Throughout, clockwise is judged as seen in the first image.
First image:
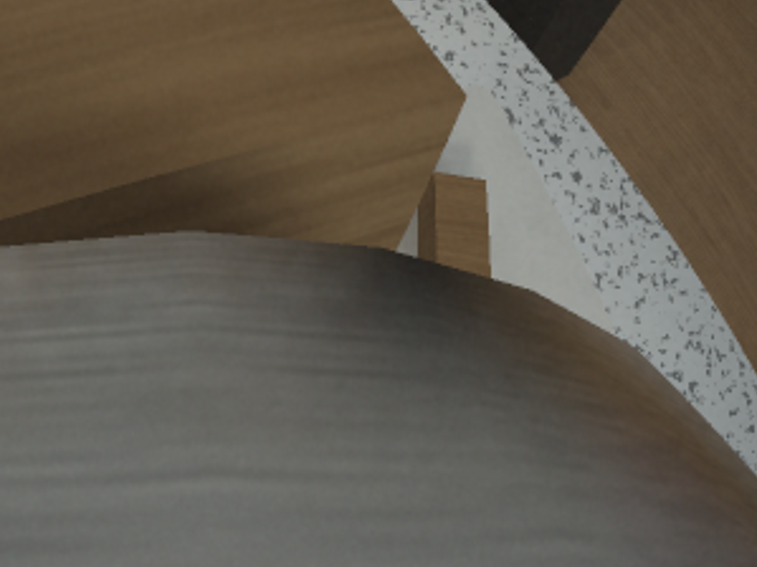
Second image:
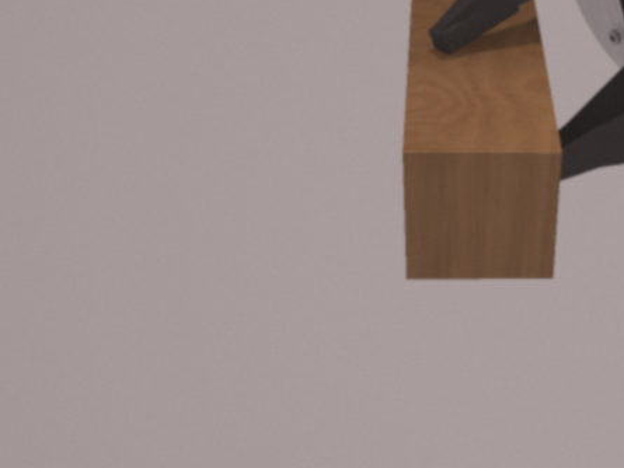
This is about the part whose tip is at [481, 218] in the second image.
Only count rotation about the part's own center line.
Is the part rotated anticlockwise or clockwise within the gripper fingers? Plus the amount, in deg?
Anticlockwise, 19°
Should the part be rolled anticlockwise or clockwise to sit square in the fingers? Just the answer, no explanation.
Clockwise
